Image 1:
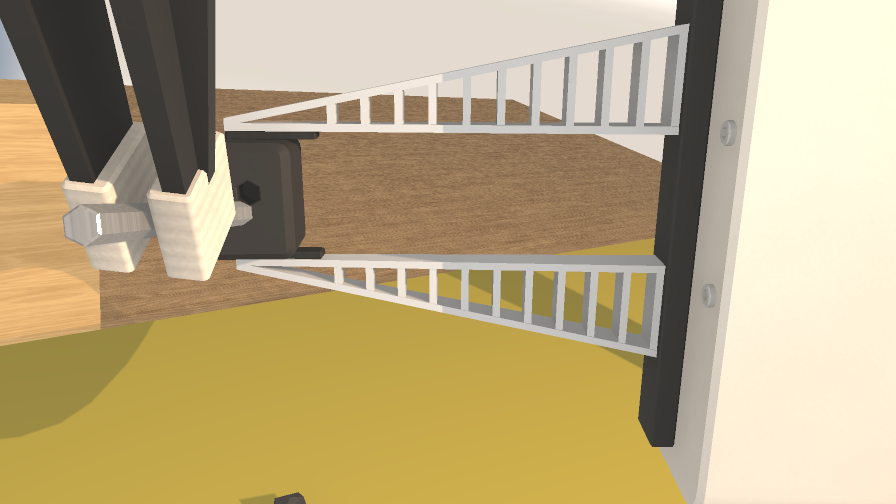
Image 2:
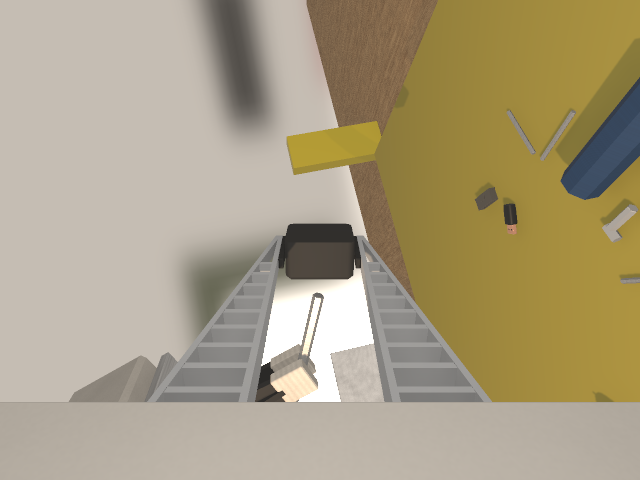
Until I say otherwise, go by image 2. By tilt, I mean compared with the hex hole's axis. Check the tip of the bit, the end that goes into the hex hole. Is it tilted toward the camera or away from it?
Toward the camera
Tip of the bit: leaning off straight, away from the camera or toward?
Toward
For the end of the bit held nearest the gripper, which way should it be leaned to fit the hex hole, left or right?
right
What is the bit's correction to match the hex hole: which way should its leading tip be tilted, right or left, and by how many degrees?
Left, 11.7 degrees
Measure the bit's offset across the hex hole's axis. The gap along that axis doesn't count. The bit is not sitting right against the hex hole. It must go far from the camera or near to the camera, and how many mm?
Far from the camera, by 1 mm.
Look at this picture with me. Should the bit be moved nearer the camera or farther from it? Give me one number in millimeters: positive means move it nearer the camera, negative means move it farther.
-1 mm
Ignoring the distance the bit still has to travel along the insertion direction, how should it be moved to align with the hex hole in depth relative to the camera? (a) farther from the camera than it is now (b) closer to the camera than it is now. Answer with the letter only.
a
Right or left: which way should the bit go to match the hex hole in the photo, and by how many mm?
Left, 2 mm
